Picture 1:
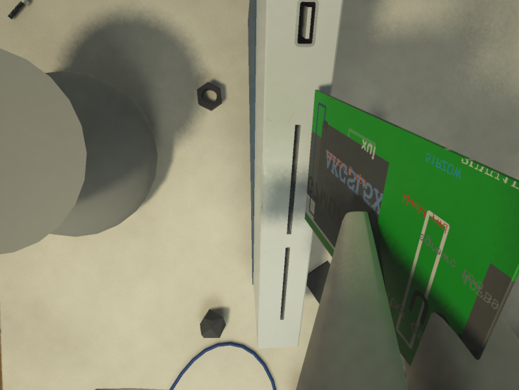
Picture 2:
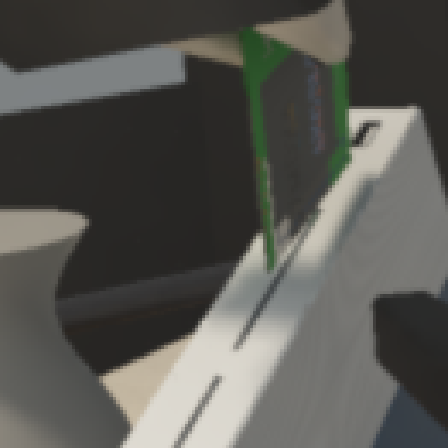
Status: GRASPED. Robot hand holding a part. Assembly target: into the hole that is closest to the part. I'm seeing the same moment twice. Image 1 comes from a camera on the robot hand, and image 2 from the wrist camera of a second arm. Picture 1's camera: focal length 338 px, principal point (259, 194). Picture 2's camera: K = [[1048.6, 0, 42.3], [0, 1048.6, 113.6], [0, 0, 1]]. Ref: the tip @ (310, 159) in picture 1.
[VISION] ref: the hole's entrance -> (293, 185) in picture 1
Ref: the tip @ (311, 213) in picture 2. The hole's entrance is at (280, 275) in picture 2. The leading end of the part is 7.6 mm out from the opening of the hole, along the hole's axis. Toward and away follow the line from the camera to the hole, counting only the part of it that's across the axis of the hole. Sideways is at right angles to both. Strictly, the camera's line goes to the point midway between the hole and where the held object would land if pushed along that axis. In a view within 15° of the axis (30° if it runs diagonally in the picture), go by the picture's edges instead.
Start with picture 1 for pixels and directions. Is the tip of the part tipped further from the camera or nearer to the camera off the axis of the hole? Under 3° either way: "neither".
neither

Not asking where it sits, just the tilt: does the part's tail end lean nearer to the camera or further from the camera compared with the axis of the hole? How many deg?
nearer, 1°

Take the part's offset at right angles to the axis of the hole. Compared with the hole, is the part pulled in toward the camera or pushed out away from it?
Pulled in

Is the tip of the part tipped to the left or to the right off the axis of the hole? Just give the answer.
left

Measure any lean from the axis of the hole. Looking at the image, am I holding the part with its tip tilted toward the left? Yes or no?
Yes
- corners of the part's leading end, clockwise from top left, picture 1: (314, 93), (316, 93), (306, 215), (304, 215)
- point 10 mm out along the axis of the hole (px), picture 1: (296, 197)
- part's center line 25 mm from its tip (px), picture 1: (338, 186)
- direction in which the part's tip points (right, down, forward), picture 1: [-0.25, -0.44, 0.86]
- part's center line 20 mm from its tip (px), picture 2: (306, 148)
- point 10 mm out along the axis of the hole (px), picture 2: (268, 244)
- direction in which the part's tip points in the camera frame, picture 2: [0.19, 0.87, 0.46]
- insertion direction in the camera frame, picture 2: [0.38, 0.83, 0.40]
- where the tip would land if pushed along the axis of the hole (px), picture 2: (319, 236)
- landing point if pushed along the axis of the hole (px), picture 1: (306, 151)

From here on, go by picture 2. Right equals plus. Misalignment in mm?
13 mm

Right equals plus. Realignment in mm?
-13 mm
